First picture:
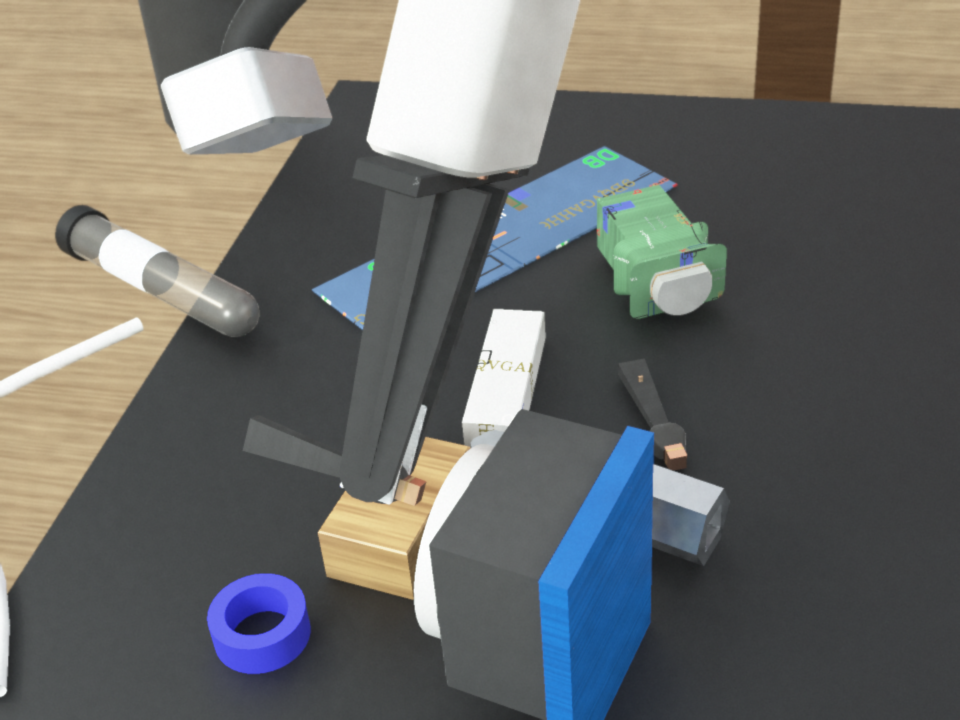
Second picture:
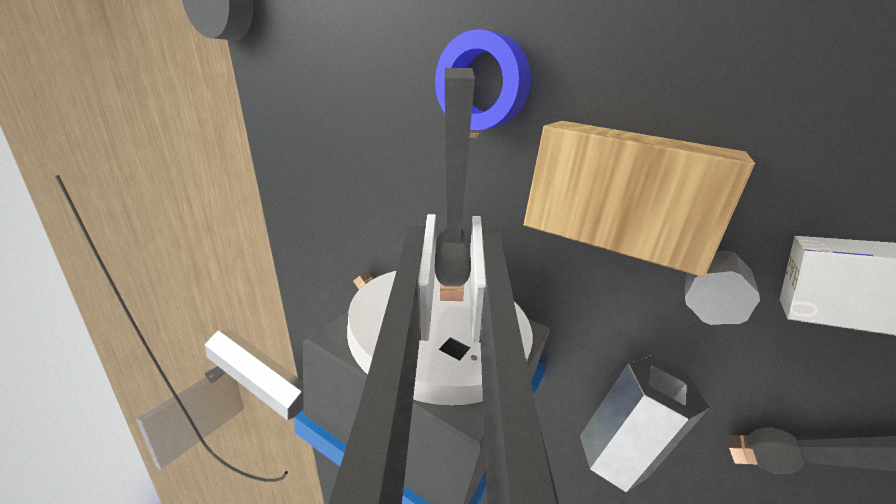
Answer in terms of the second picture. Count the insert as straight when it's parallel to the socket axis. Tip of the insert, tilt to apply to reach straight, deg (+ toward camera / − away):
7°
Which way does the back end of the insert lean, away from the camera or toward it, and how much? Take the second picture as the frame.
Toward the camera, 7 degrees.
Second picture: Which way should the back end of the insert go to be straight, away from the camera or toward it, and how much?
Away from the camera, 7 degrees.
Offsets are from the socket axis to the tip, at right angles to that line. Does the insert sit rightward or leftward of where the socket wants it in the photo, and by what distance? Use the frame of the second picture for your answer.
Leftward, 4.3 mm
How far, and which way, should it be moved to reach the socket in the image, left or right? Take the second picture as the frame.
4.3 mm right
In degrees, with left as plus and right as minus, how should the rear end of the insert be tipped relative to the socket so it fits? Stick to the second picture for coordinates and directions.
-7°
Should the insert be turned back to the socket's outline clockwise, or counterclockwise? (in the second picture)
clockwise
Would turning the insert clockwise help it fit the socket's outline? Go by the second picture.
Yes.
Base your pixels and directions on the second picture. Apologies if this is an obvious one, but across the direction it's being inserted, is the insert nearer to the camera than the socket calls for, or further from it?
further
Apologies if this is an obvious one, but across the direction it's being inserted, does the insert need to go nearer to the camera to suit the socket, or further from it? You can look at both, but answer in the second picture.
nearer
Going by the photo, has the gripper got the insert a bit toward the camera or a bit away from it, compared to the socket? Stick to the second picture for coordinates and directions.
A bit away from the camera, 4.3 mm.
